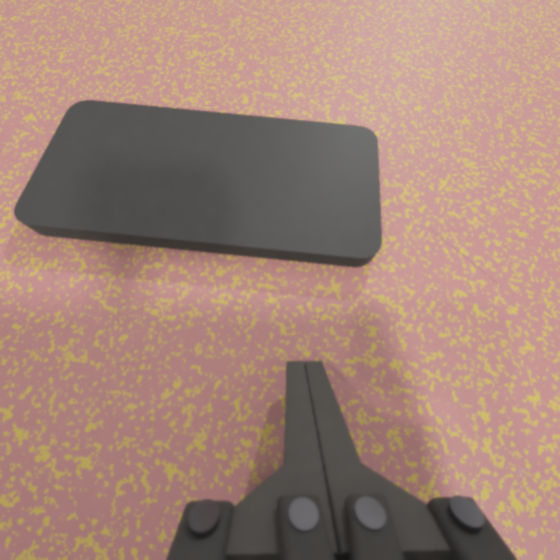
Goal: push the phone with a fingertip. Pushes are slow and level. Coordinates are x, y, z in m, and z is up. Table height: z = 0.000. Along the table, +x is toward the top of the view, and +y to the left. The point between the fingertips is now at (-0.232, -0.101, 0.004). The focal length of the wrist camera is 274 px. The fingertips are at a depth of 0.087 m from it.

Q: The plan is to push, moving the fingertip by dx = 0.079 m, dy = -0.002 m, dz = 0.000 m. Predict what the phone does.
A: It slides, and turns counterclockwise by about 25° (seen from above).
